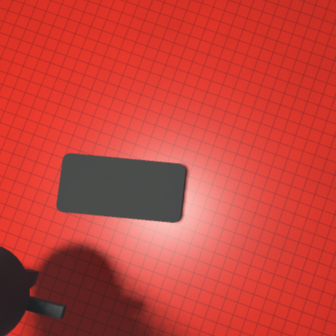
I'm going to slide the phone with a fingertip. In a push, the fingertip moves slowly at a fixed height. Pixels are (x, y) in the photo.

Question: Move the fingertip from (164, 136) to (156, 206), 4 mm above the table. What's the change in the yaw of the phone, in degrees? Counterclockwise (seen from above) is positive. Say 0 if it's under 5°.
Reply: -35
